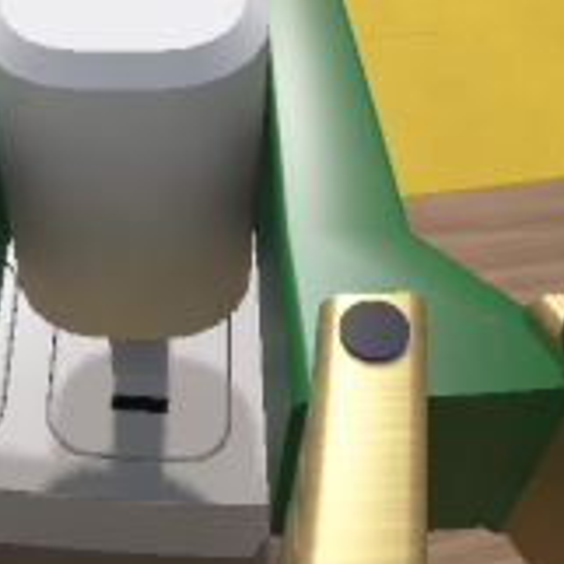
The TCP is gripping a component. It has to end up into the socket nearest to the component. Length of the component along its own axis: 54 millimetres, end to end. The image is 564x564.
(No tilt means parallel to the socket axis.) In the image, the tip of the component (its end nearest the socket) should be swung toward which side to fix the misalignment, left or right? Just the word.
left
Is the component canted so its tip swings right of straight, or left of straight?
Right
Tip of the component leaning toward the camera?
Yes
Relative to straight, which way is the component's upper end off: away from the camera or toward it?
Its upper end is off away from the camera.
